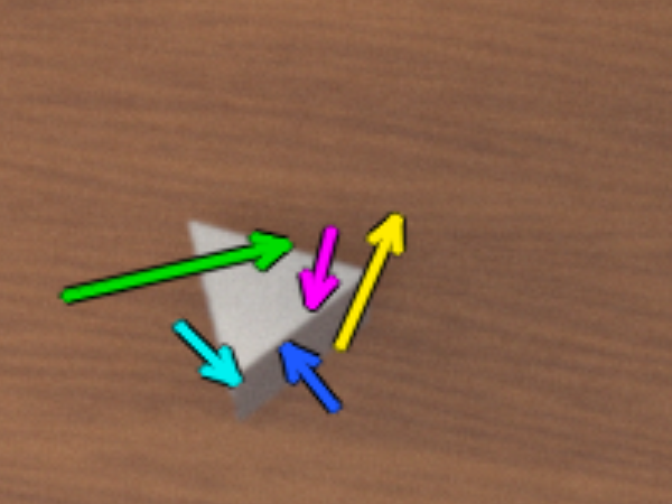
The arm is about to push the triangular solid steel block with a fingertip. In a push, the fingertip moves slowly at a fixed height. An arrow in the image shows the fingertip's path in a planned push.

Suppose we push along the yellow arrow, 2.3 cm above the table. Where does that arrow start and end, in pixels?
From (340, 345) to (396, 219)

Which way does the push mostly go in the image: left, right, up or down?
up

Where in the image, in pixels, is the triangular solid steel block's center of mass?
(265, 312)

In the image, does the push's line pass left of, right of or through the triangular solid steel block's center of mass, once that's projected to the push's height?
Right of it

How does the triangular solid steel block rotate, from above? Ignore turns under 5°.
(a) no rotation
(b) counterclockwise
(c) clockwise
b
